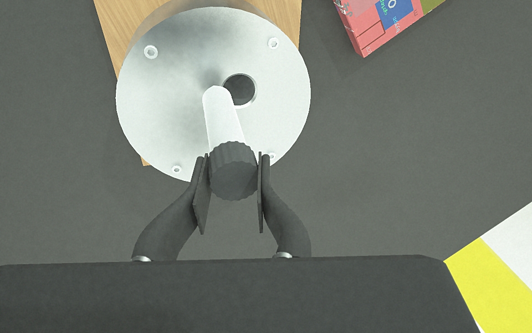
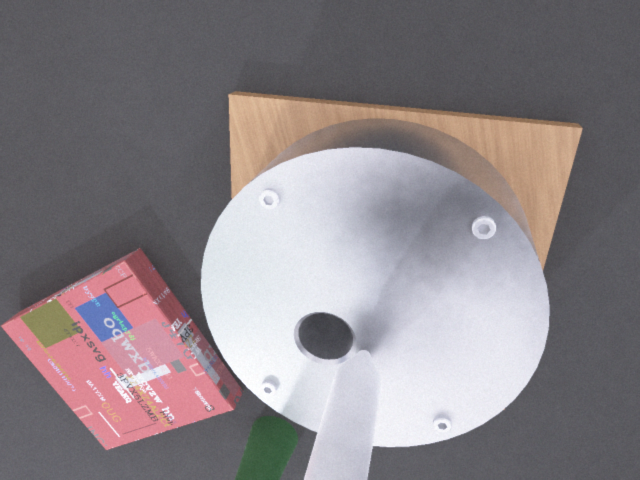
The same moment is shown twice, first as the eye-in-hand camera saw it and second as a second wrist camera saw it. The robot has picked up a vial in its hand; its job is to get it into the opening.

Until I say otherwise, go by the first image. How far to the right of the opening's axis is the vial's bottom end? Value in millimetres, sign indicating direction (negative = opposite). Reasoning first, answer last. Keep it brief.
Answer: Tip at x=214, y=88, opening at x=239, y=91
Gap along the axis ≈ 0.2 mm
Pushed straight in, it lands at x=214, y=88
Its miss has a component of 22.6 px to the left
Scale that way ≈ 1.7 px/mm
Offset = 22.6 / 1.7 = 13.3 mm
Answer: -13.3
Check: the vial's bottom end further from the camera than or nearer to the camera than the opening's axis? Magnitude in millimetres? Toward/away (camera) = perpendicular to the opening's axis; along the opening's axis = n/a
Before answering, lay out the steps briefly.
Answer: The first image: tip at x=214, y=88, opening at x=239, y=91
The second image: tip at x=364, y=354, opening at x=324, y=339
Let g be the gap along the axis, d the offset away from the first image's camera, and s the offset to the right in the first image
s ≈ -13.3 mm
In the first image it looks -6.7 mm out along the axis: 0.44 g + 0.89 d + 0.07 s = -6.7
In the second image it looks 0.0 mm out along the axis: 0.62 g - 0.7 d + 0.35 s = 0.0
Solving: g = 0.1 mm, d = -6.5 mm
Answer: nearer, 6.5 mm
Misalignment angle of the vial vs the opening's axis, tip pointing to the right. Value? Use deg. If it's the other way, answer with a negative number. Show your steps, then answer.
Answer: Tip at x=214, y=88
50 mm back along its center line: x=225, y=134
If it were straight, that would be at x=226, y=134
The difference has a component of 1.3 px to the left
At about 2.19 px/mm, that's 1.3 / 2.19 = 0.6 mm
Its rear end leans asin(0.6 / 50) = 1° that way, so its tip points to the right
Answer: 1
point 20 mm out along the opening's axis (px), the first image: x=245, y=107
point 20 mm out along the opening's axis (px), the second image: x=310, y=375
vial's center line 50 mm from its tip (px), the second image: x=338, y=470
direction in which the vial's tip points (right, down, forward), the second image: [0.22, -0.44, 0.87]
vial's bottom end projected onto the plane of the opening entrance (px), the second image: x=364, y=354
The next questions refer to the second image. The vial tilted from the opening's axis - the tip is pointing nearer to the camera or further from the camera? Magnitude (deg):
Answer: 0°
